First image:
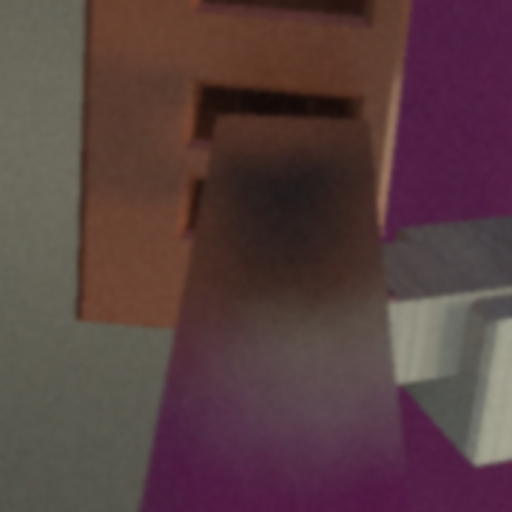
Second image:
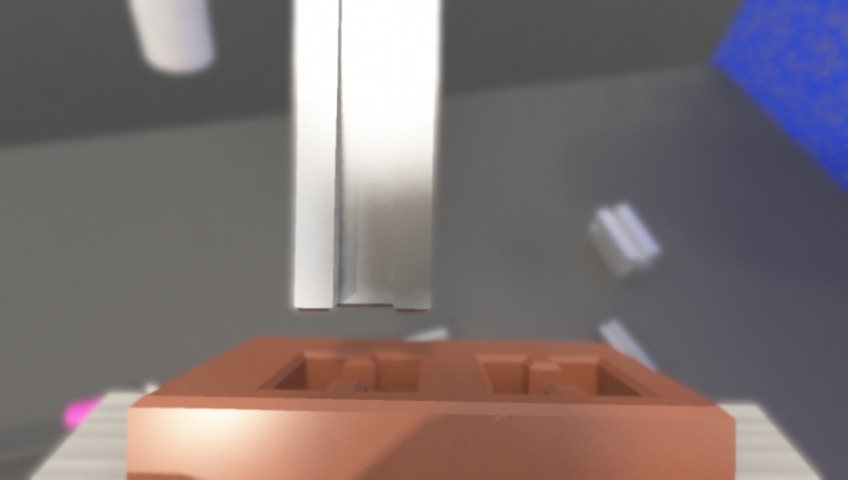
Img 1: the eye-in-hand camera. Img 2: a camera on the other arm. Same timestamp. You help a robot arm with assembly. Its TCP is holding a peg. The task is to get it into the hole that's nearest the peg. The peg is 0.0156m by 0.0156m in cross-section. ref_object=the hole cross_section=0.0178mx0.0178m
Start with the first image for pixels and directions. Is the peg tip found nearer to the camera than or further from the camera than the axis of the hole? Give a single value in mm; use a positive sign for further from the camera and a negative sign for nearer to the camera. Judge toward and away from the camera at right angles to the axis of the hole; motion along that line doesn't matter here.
-2.0
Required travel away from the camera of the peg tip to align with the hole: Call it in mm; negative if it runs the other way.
2.0
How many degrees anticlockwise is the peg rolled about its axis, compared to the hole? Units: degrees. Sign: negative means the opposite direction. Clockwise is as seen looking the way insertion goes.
3
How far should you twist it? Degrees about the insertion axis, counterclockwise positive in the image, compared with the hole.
-3
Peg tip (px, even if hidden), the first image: (291, 185)
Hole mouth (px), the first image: (268, 168)
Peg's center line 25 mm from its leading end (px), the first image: (286, 297)
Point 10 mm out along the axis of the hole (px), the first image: (265, 204)
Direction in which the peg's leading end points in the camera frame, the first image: [0.02, -0.39, 0.92]
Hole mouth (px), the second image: (354, 368)
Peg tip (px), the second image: (368, 304)
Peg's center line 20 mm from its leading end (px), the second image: (370, 152)
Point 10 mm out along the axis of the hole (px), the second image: (355, 295)
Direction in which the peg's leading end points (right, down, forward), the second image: [-0.01, 1.00, -0.01]
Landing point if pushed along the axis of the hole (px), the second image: (367, 373)
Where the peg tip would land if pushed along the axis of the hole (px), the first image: (292, 152)
